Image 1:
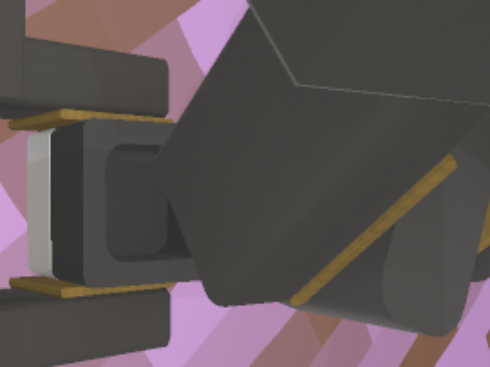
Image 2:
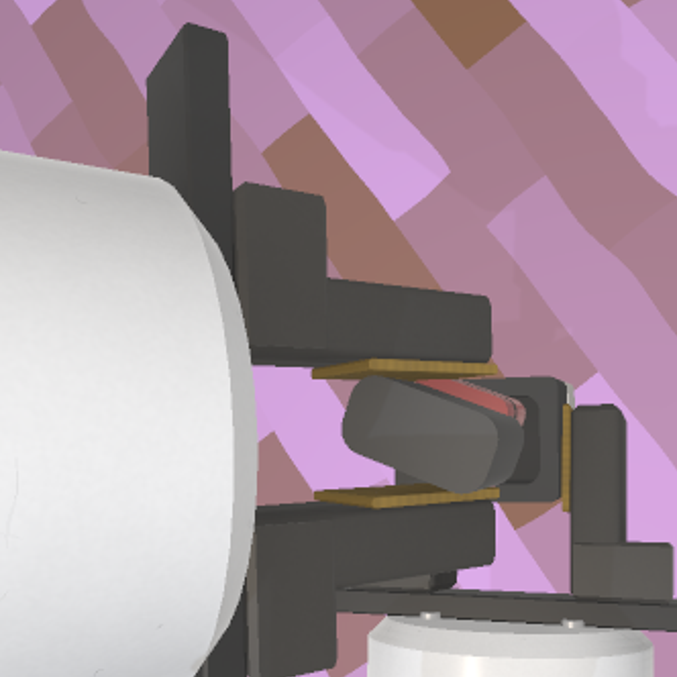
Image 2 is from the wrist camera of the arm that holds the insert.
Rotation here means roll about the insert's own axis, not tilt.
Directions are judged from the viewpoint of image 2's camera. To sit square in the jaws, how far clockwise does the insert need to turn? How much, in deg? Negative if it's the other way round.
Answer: -21

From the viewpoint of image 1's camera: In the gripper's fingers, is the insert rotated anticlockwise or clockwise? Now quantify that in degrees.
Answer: 21° clockwise

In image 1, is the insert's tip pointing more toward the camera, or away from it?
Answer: away

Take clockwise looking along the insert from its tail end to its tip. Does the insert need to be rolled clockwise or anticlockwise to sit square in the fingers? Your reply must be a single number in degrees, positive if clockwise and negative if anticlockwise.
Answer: -21

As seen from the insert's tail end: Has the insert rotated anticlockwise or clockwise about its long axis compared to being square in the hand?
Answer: clockwise
